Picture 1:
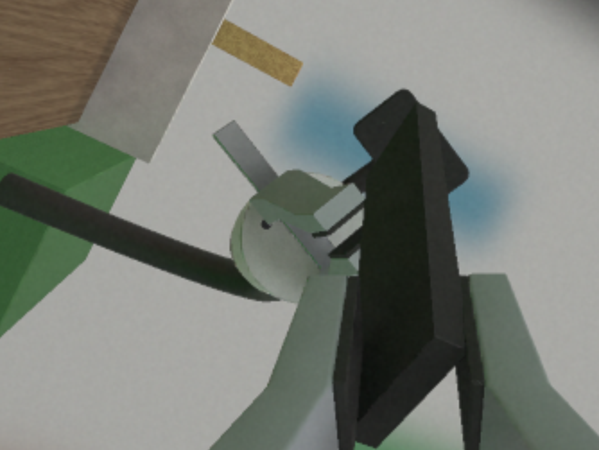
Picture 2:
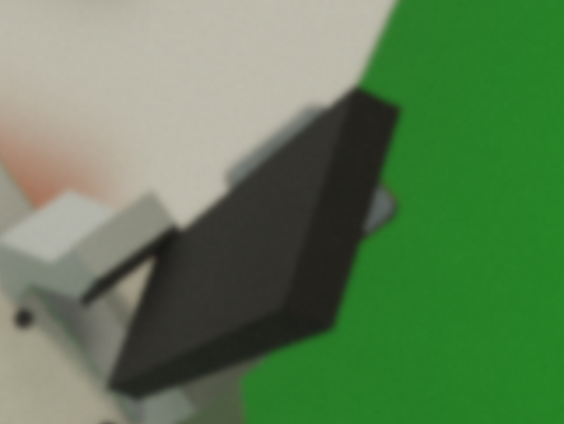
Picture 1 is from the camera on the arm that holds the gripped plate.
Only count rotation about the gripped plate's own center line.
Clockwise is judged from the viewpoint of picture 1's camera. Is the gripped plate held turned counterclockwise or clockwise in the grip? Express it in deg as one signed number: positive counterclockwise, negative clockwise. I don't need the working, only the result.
-32
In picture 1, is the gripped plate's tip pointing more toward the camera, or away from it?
away
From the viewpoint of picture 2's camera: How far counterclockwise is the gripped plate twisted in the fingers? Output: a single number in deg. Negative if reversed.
+32
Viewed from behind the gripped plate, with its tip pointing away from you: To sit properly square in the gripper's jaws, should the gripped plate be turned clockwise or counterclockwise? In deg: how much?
32° counterclockwise
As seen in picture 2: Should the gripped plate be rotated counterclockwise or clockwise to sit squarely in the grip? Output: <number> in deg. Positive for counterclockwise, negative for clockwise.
-32
